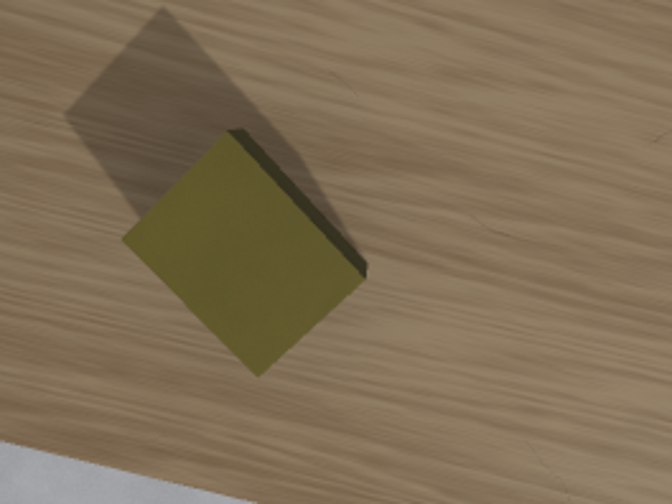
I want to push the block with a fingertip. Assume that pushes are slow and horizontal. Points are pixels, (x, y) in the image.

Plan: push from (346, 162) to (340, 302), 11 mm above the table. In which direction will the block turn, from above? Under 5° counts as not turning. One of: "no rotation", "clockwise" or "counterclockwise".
clockwise
